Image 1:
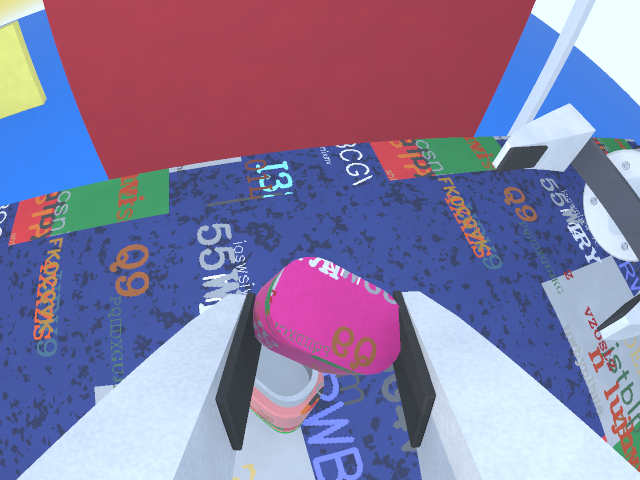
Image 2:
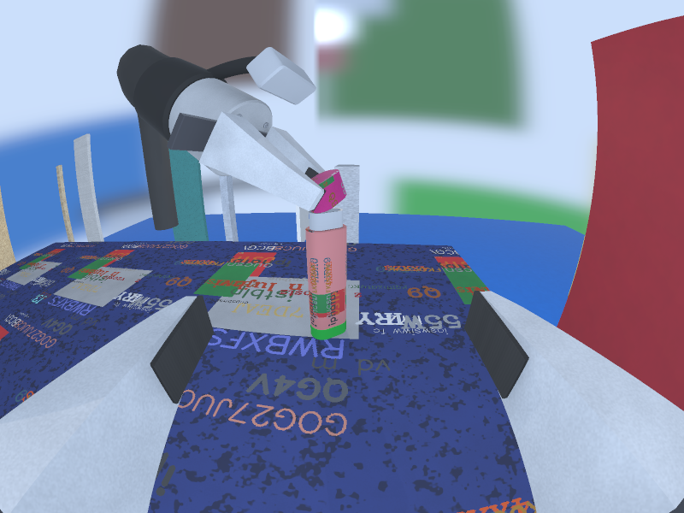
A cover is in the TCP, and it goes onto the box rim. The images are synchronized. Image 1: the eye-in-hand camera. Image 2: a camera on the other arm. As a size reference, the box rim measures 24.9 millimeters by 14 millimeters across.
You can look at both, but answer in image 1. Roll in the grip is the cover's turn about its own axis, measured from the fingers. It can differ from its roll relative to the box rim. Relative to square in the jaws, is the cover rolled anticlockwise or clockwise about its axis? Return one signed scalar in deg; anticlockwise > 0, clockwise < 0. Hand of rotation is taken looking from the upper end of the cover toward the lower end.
-23
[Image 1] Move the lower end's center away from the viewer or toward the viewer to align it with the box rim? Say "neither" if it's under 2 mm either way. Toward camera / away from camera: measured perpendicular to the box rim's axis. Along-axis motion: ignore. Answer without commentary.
toward
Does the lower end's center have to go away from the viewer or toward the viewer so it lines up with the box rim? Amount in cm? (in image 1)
toward, 0.63 cm
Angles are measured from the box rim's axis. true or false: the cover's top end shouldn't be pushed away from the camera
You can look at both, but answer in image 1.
false
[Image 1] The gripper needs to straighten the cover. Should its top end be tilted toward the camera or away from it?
away
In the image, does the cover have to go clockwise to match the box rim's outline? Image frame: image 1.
Yes.
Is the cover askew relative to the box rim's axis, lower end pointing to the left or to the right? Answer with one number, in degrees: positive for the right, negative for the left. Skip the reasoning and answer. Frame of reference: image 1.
-17
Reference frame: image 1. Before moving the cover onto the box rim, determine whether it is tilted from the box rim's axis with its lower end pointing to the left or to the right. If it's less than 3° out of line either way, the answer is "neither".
left
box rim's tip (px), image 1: [271, 358]
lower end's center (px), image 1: [308, 326]
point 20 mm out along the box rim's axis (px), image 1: [268, 331]
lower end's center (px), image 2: [329, 202]
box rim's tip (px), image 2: [326, 210]
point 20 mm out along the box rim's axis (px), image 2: [325, 182]
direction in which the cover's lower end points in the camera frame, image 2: [0.31, 0.80, 0.52]
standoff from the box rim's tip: 0.73 cm
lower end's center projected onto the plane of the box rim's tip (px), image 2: [329, 213]
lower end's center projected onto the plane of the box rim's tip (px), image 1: [306, 336]
